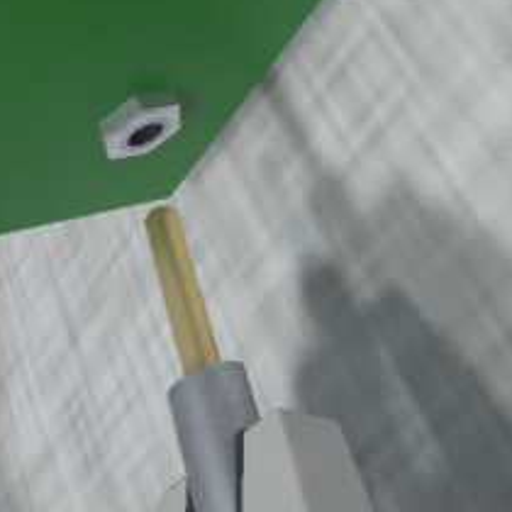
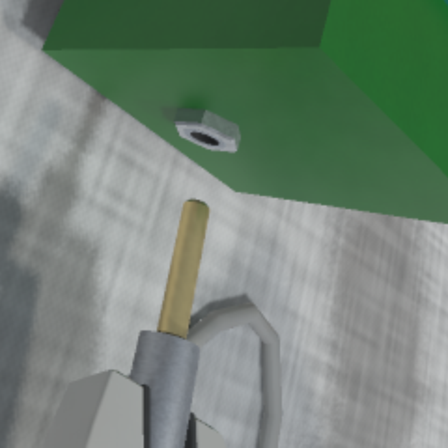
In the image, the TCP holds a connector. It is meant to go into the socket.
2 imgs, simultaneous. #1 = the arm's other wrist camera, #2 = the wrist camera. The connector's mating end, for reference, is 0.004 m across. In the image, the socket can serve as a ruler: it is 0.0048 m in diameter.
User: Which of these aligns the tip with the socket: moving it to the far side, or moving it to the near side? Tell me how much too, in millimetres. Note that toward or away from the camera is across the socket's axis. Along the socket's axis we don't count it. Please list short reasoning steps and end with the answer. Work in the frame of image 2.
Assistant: Image 2: tip at [197, 202], socket at [204, 138]
Image 1: tip at [159, 212], socket at [145, 134]
Let g be the gap along the axis, d the offset away from image 2's camera, and s the offset to the right in image 2
s ≈ 1.8 mm
In image 2 it looks 8.8 mm out along the axis: 0.96 g + 0.28 d = 8.8
In image 1 it looks -2.0 mm across the axis (right is positive): 0.98 d - 0.19 s = -2.0
Solving: g = 9.7 mm, d = -1.7 mm
Final answer: far side, 1.7 mm

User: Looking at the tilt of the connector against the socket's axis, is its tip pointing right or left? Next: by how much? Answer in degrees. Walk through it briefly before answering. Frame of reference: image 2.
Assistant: Tip at [197, 202]
20 mm back along its center line: [166, 358]
If it were straight, that would be at [151, 354]
The difference has a component of 15.5 px right
At about 7.87 px/mm, that's 15.5 / 7.87 = 2.0 mm
Its rear end leans asin(2.0 / 20) = 6° that way, so its tip points left
Final answer: left, 6°

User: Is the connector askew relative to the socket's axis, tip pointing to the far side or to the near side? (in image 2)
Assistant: far side
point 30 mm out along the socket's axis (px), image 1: [256, 389]
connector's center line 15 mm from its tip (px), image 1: [197, 349]
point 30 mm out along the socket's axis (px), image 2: [137, 352]
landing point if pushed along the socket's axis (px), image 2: [216, 139]
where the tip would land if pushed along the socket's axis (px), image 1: [128, 138]

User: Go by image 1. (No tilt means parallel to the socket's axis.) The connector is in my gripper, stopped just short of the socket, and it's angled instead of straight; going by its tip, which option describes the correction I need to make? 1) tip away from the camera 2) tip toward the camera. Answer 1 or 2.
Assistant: 2

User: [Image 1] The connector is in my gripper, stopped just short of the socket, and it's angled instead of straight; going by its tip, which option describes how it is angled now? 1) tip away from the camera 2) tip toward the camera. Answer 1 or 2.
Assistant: 1

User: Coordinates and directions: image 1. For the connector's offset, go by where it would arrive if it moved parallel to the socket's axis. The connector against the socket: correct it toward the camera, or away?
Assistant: away
